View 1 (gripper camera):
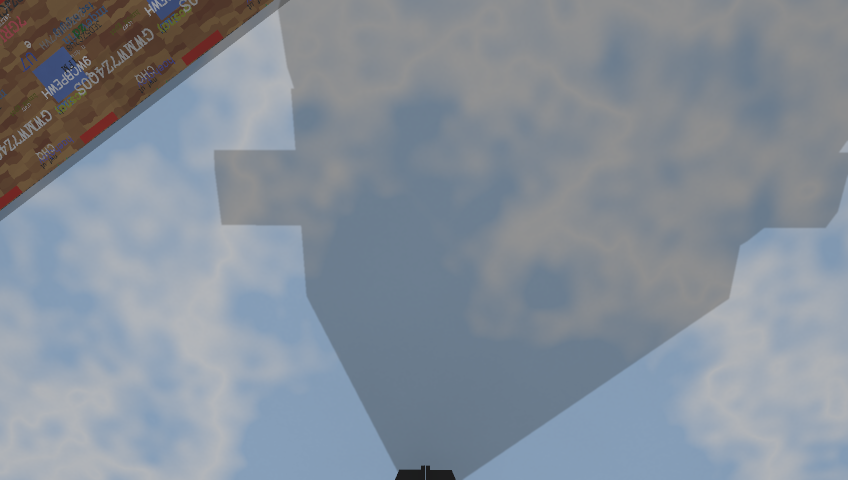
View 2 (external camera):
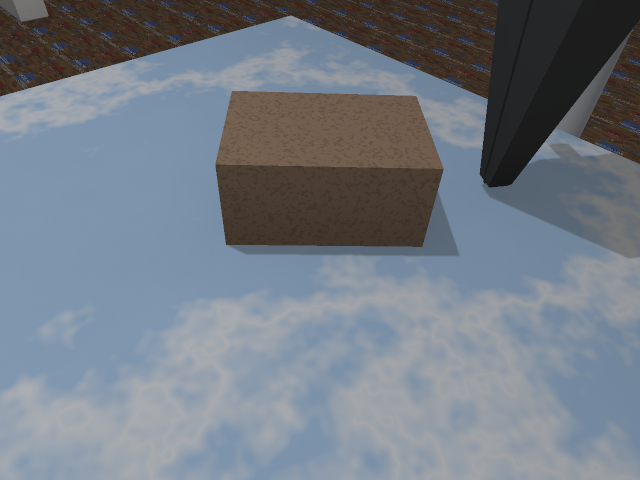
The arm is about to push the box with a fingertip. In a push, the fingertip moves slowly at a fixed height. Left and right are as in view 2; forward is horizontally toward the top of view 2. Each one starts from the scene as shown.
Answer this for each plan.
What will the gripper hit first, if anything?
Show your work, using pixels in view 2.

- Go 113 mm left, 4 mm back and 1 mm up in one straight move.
Path of the gripper's tip: (494, 181) to (280, 176)
Height above the table: 5 mm to 6 mm
After 36 mm, a finger hits the box at (416, 100).
Answer: The box

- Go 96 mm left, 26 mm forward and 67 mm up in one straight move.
Path of the gripper's tip: (494, 181) to (318, 24)
Height above the table: 5 mm to 72 mm
After 47 mm, a finger hits the box at (416, 95).
Answer: The box

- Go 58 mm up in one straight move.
Path of the gripper's tip: (494, 181) to (534, 76)
Height above the table: 5 mm to 63 mm
Nothing is in the way.
Answer: Nothing

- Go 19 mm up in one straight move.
Path of the gripper's tip: (494, 181) to (505, 152)
Height above the table: 5 mm to 24 mm
Nothing is in the way.
Answer: Nothing

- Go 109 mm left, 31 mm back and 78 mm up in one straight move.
Path of the gripper's tip: (494, 181) to (283, 47)
Height above the table: 5 mm to 83 mm
After 48 mm, a finger hits the box at (423, 116).
Answer: The box
